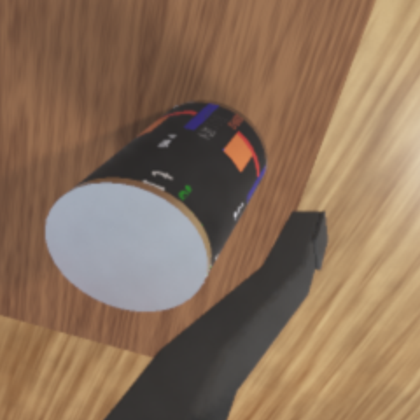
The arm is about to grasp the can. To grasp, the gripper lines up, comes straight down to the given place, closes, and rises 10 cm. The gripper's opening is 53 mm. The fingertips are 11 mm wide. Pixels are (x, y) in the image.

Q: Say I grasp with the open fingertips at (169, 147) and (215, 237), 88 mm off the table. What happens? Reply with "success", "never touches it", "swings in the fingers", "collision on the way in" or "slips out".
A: collision on the way in
